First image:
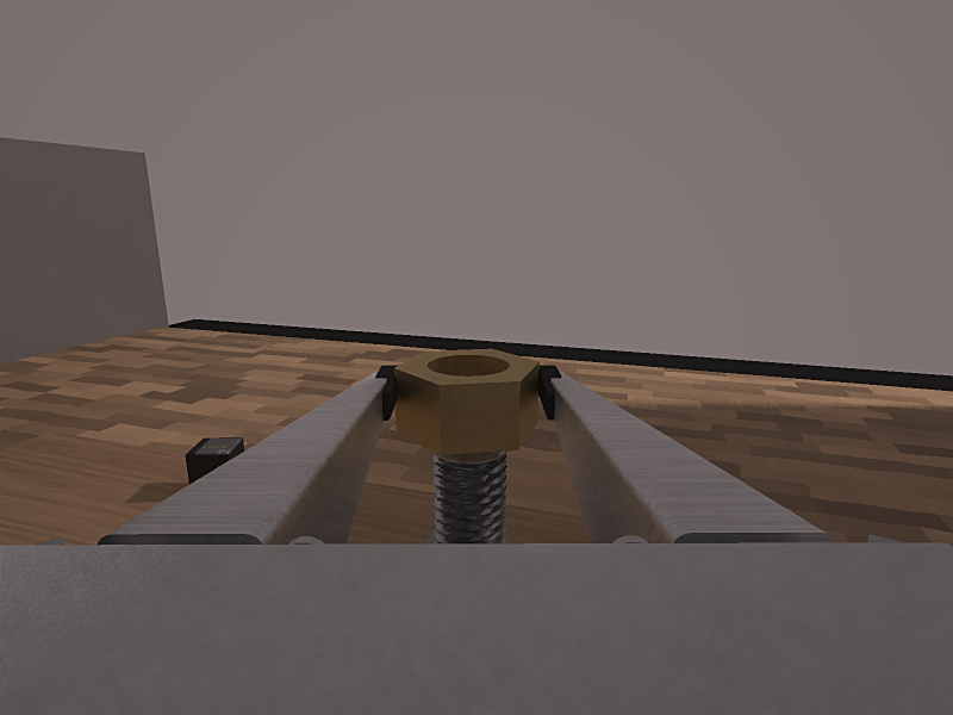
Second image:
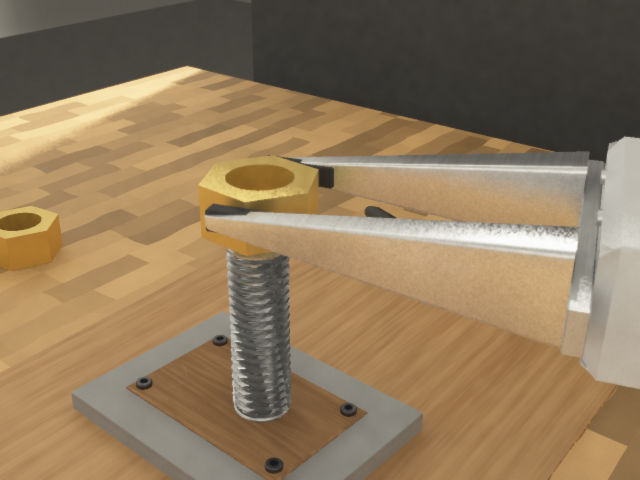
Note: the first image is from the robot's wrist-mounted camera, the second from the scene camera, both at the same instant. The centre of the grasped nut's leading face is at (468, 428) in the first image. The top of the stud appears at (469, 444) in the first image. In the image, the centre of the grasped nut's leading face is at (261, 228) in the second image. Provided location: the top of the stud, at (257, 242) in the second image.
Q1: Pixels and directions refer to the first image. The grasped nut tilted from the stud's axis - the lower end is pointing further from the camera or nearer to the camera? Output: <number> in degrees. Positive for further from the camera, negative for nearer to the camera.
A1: 0

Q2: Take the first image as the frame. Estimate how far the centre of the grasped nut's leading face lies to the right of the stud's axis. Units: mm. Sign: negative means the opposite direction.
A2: -0.4

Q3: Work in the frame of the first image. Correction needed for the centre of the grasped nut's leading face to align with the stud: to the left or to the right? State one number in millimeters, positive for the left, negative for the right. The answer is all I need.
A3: -0.4

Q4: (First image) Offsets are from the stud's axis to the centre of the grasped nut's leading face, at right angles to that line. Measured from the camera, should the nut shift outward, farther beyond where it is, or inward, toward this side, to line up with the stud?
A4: Outward

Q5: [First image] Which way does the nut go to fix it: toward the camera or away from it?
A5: Away from the camera, 1.7 mm.
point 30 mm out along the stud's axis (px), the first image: (469, 352)
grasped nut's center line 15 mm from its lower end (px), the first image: (468, 382)
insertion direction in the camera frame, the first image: [0.00, 0.97, 0.26]
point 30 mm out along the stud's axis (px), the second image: (255, 166)
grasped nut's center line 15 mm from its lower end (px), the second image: (260, 191)
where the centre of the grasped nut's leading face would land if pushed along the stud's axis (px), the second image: (261, 243)
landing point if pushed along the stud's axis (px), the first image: (468, 446)

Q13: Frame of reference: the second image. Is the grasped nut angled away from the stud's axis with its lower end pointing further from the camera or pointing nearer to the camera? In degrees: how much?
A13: 0°

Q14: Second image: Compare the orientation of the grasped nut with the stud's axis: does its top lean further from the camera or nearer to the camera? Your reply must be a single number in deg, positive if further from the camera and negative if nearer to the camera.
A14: 0
